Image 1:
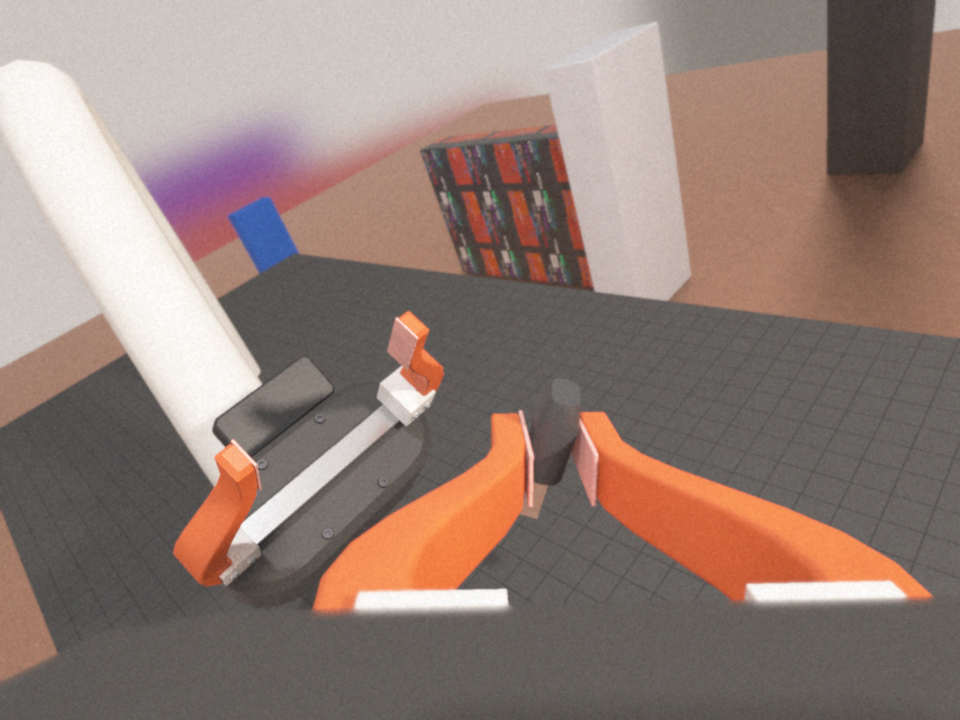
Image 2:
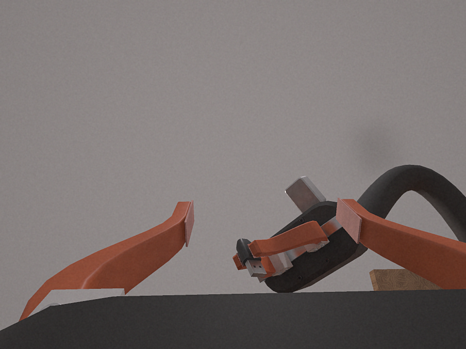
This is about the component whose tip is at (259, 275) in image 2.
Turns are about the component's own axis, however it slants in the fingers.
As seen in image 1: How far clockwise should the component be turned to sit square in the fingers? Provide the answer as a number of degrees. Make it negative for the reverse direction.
-11
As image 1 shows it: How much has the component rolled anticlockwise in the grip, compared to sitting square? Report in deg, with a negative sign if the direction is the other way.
-11
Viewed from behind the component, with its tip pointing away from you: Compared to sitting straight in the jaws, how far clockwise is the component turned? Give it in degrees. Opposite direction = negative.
11
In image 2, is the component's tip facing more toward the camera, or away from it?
toward
